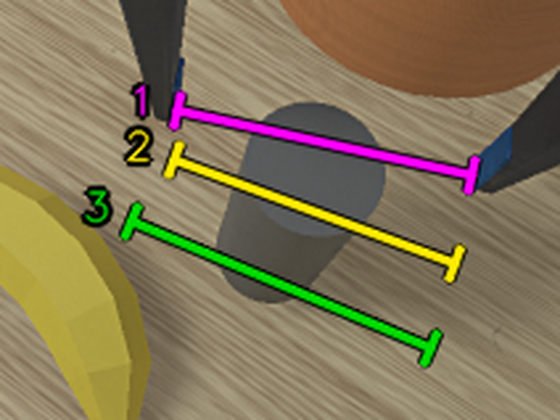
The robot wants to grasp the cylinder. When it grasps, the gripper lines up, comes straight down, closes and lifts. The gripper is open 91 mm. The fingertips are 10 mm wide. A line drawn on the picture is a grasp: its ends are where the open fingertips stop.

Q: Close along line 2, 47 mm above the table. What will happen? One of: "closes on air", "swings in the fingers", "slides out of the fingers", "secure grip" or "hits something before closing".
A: secure grip
